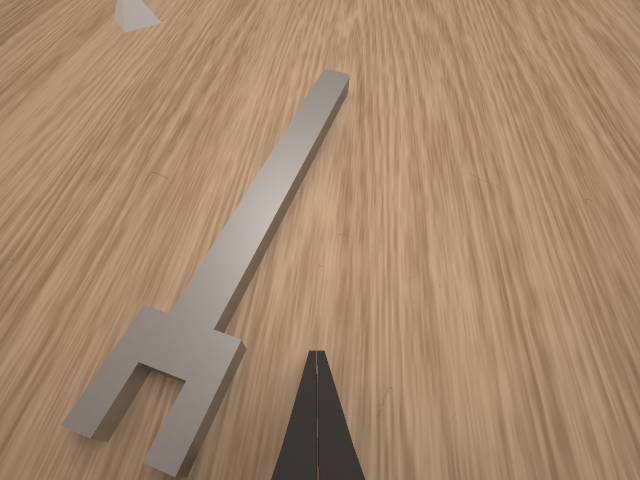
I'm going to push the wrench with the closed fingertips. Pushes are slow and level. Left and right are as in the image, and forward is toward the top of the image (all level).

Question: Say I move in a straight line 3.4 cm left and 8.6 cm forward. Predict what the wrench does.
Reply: It slides along with almost no turn.
